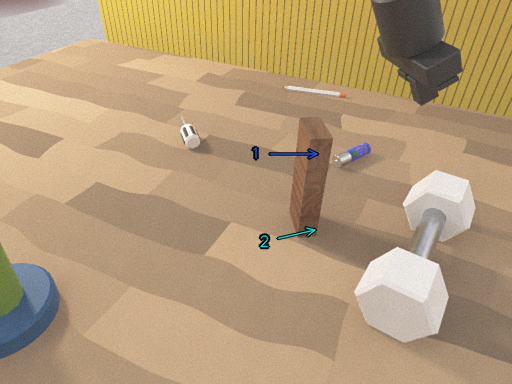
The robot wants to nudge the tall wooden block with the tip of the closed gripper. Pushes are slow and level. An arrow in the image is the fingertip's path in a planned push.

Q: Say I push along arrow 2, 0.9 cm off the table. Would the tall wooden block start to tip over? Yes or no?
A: No

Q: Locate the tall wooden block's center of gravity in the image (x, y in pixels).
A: [308, 180]
